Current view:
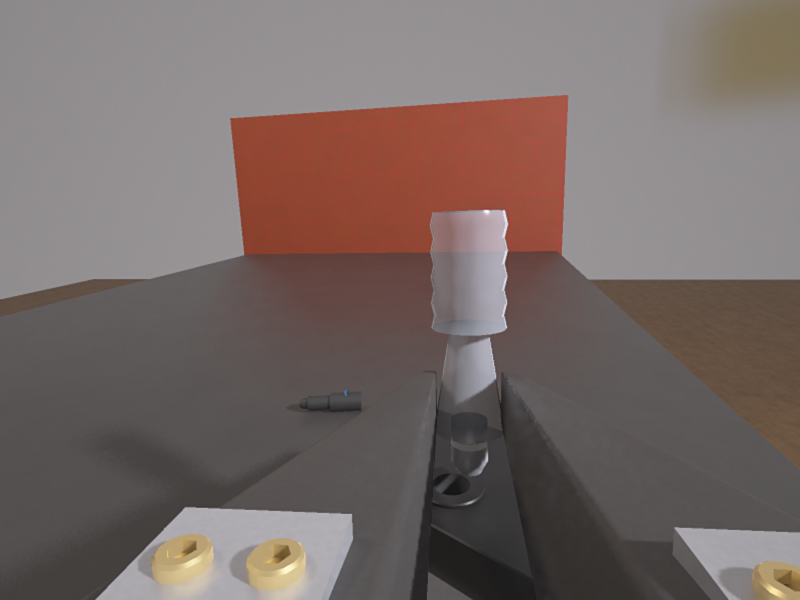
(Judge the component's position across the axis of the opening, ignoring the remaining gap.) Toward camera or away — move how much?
1.1 mm away from the camera.
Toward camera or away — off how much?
1.1 mm toward the camera.
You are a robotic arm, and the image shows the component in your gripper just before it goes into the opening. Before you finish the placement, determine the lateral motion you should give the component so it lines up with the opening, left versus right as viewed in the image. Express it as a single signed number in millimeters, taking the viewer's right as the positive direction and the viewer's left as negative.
-5.7 mm
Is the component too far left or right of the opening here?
right
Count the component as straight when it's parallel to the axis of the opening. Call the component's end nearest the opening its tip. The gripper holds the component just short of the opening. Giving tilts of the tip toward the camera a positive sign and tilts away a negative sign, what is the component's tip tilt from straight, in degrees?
+4°
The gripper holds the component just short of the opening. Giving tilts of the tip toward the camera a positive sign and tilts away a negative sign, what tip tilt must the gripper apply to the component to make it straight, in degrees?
-4°
